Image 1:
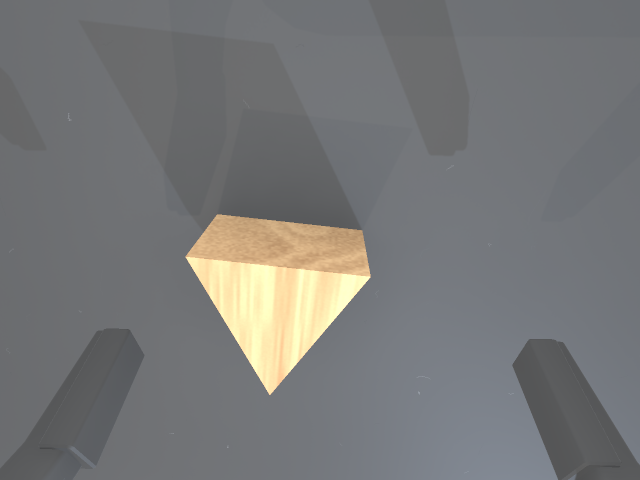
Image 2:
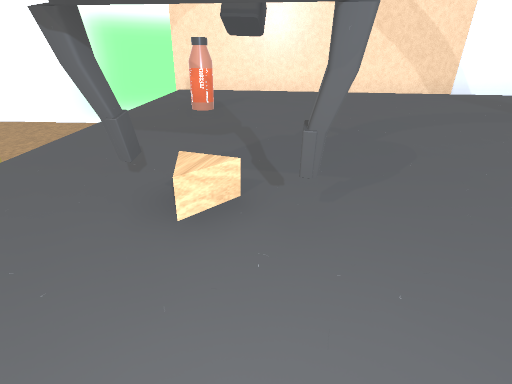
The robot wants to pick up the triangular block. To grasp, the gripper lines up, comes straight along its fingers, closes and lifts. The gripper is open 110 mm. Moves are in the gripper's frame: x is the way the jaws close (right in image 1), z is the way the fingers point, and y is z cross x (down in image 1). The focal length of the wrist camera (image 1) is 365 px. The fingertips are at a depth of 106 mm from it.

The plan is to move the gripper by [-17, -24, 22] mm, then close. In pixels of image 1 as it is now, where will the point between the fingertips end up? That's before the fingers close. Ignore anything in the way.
[268, 232]

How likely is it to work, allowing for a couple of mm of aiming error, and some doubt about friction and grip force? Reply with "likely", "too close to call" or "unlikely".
likely

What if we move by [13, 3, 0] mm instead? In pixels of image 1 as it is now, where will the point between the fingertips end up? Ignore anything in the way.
[369, 354]

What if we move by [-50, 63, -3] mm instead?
[199, 440]

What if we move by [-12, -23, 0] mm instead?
[279, 294]
